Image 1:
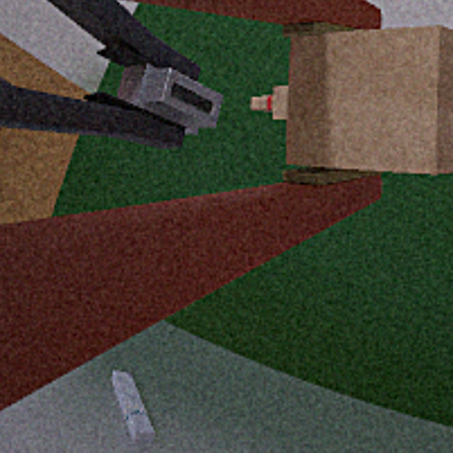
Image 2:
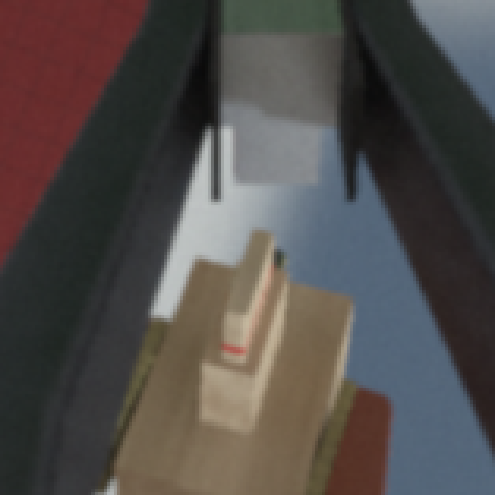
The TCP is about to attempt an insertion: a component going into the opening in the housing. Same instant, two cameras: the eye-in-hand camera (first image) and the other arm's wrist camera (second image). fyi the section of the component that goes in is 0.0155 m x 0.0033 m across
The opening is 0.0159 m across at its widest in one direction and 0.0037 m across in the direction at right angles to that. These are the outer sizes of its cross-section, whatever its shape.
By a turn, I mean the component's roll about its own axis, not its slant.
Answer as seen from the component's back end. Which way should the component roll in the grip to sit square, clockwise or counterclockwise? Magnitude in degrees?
Counterclockwise, 3 degrees

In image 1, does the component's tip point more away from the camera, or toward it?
Away

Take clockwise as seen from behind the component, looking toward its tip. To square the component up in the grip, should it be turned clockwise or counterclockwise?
Counterclockwise
